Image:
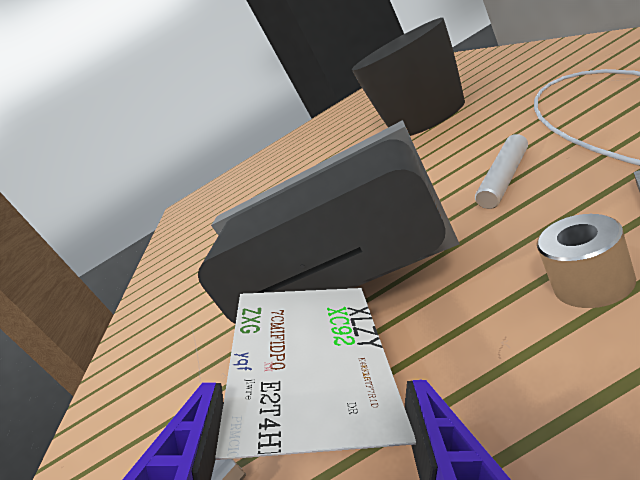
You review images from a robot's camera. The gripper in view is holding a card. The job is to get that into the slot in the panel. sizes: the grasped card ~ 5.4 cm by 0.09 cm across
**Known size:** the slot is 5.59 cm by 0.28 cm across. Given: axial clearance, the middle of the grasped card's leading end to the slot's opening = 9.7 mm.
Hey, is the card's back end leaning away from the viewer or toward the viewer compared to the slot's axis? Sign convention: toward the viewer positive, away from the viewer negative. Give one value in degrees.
7

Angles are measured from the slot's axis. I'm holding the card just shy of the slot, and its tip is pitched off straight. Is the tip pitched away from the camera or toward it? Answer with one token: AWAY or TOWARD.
AWAY

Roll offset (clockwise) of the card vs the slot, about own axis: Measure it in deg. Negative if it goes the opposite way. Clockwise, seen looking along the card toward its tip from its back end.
29

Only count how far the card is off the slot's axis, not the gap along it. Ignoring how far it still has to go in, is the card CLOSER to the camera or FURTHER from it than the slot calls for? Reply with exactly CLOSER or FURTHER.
FURTHER

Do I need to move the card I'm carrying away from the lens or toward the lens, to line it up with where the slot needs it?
I need to move it toward the lens.

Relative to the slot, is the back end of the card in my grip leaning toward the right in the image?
Yes
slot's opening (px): (306, 273)
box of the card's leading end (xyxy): [243, 288, 358, 295]
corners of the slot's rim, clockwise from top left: (255, 293), (359, 246), (362, 251), (258, 297)
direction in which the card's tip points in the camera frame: [-0.09, -0.39, 0.92]
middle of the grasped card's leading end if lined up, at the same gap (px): (304, 285)
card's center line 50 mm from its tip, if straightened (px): (285, 374)
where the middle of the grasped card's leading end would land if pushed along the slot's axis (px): (303, 279)
